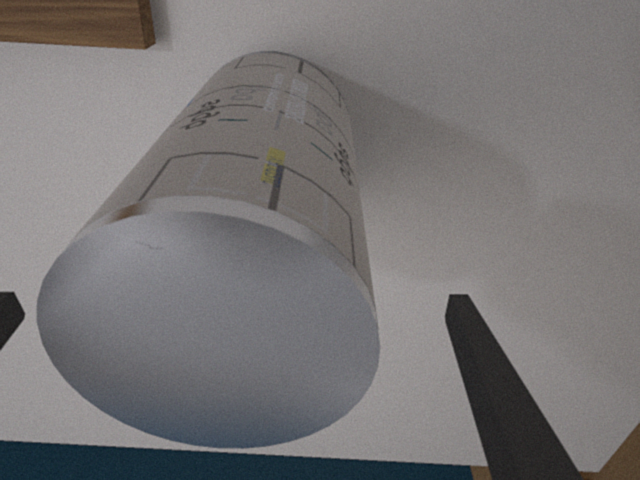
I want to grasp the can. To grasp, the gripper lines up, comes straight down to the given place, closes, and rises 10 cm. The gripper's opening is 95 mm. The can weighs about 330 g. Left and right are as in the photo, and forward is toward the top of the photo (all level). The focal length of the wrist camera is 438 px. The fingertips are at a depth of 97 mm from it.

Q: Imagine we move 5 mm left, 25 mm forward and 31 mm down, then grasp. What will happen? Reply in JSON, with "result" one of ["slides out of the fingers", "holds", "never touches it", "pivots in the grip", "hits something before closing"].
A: {"result": "slides out of the fingers"}

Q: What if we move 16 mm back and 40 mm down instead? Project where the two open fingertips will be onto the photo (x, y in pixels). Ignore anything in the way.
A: [112, 255] and [409, 256]

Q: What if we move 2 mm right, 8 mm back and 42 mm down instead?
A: [112, 232] and [417, 233]
